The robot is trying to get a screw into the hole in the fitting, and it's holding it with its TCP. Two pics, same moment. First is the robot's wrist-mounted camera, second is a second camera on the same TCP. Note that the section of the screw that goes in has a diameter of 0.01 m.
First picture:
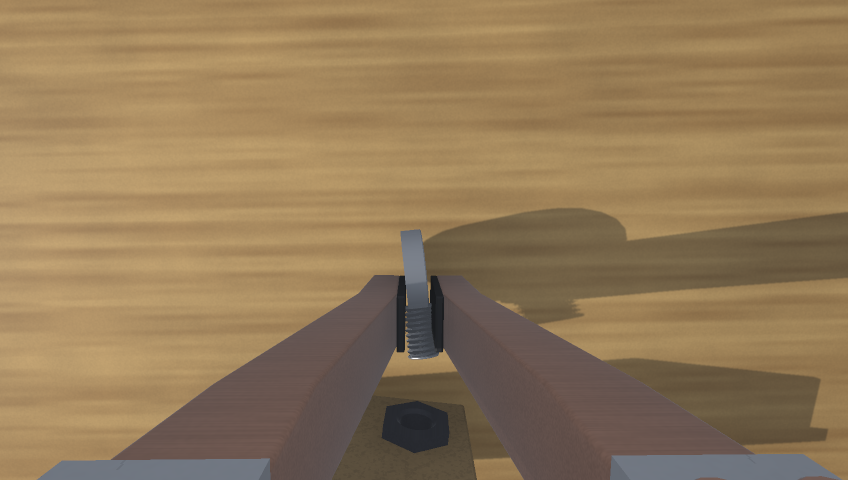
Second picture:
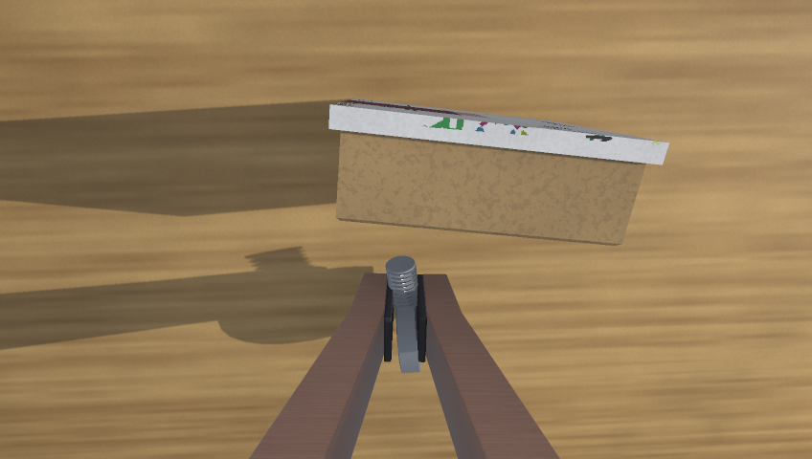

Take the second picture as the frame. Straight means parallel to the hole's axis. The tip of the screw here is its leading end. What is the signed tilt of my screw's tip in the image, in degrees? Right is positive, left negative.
-11°
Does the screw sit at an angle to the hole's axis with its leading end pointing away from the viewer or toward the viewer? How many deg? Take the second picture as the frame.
12° toward
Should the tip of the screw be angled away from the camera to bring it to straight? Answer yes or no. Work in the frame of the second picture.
yes
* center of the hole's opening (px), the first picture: (416, 418)
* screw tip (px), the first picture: (423, 356)
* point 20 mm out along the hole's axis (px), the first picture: (423, 357)
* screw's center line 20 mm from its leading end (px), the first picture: (416, 291)
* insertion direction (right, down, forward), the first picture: [-0.11, 0.99, 0.12]
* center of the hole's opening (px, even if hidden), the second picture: (407, 202)
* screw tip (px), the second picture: (400, 263)
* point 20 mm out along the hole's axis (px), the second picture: (400, 262)
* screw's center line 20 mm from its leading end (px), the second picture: (406, 311)
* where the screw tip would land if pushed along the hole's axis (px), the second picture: (407, 202)
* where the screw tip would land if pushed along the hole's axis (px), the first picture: (416, 418)
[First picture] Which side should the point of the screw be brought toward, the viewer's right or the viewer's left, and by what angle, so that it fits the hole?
The viewer's left, 13°
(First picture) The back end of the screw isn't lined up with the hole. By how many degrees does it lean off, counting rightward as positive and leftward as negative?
-13°
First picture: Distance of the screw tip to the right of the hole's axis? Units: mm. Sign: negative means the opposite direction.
0.0
